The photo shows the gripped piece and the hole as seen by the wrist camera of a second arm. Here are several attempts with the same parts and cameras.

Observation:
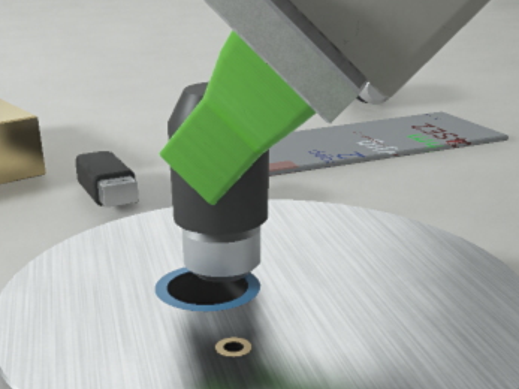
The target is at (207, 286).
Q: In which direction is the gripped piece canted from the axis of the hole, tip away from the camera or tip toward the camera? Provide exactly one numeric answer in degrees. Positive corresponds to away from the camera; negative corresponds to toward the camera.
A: 0

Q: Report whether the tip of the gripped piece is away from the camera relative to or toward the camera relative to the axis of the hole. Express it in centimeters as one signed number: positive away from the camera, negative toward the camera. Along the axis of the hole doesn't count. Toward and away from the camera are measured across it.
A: +0.71
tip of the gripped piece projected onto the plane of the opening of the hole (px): (222, 272)
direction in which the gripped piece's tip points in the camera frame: [0.04, 0.87, 0.49]

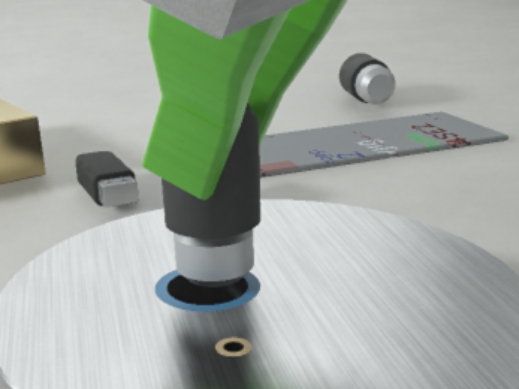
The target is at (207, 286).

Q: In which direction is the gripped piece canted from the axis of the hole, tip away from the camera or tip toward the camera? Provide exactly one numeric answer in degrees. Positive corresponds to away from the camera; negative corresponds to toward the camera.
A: -1

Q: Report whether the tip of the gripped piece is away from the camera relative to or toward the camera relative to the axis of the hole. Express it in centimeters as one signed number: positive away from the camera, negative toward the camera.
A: +0.52
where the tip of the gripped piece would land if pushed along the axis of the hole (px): (215, 276)
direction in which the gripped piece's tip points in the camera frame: [0.05, 0.88, 0.47]

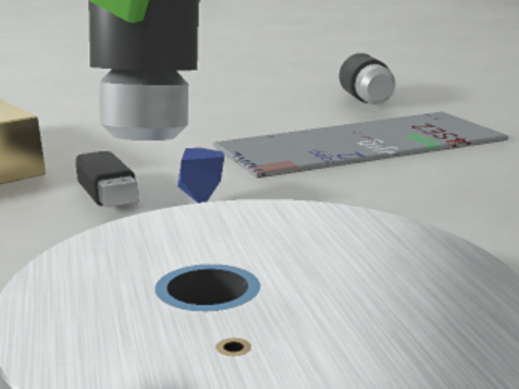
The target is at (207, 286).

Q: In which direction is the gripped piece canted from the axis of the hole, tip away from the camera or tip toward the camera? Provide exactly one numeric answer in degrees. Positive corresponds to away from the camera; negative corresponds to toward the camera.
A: -9

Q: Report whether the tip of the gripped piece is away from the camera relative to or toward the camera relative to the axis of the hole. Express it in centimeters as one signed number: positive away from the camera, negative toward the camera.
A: +0.28
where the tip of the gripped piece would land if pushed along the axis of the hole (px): (155, 283)
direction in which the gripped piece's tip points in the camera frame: [-0.03, 0.94, 0.34]

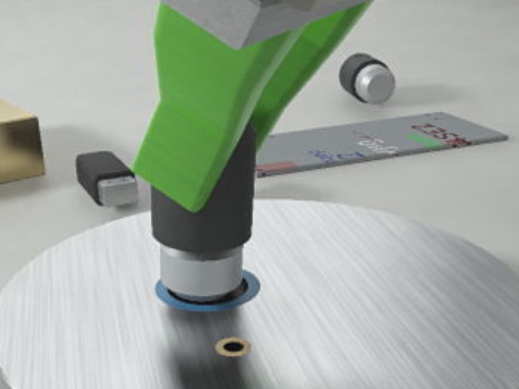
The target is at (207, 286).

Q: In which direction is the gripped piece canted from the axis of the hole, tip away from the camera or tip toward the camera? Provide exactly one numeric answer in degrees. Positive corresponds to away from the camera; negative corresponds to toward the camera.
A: +1

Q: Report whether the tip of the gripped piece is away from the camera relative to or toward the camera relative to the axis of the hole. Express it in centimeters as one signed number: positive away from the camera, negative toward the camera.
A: -0.27
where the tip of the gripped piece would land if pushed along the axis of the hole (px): (201, 291)
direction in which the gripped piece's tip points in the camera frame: [-0.02, 0.87, 0.50]

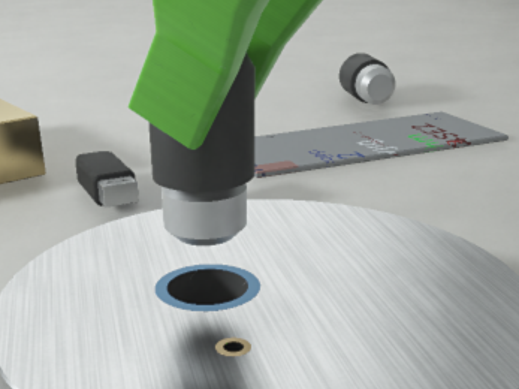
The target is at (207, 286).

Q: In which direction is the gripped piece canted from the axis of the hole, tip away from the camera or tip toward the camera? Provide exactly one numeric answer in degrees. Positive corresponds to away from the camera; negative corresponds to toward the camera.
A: 0

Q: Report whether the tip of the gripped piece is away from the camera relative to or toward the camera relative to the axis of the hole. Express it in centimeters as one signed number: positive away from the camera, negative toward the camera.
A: 0.00
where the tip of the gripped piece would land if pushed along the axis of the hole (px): (207, 286)
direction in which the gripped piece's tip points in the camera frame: [0.03, 0.87, 0.48]

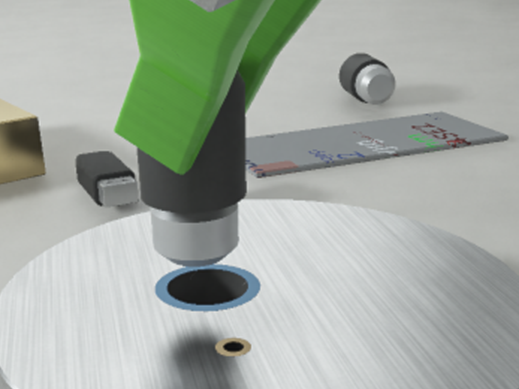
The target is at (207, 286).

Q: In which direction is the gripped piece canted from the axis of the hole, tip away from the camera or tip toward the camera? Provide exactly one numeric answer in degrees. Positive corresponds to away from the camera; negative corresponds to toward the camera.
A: +1

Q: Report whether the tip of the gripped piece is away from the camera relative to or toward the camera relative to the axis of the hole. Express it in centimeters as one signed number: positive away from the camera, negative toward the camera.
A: -0.66
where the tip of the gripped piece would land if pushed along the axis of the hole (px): (198, 299)
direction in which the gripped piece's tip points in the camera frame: [0.04, 0.87, 0.49]
